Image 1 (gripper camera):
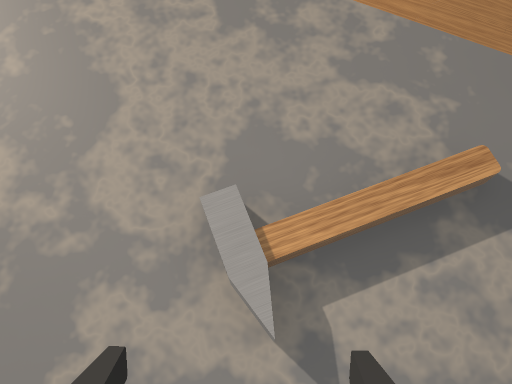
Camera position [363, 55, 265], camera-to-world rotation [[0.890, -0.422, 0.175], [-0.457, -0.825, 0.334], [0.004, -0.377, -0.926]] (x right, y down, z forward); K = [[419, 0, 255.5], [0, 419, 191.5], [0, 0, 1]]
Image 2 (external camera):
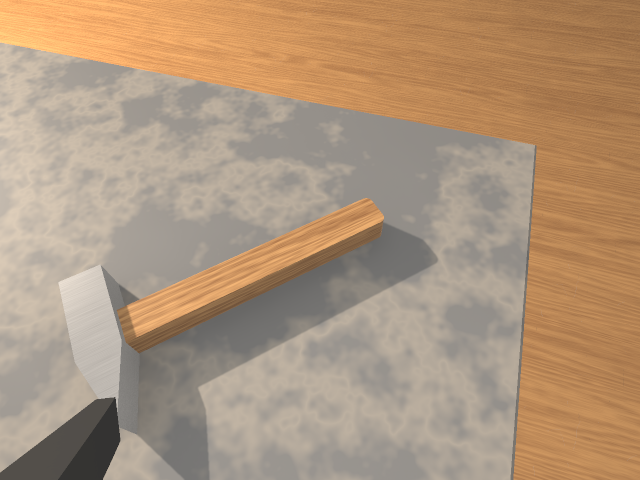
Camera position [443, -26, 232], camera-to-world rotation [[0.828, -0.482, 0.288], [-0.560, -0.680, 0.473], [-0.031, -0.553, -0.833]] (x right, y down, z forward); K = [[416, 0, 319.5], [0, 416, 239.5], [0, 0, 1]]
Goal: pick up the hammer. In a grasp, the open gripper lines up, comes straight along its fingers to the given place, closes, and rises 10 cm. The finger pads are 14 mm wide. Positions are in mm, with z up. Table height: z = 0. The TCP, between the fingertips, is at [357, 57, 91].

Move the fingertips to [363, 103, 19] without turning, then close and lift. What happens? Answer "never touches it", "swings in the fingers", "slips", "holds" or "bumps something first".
holds

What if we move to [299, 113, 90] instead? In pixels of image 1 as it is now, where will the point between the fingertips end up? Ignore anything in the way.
[49, 302]

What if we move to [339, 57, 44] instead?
[207, 381]
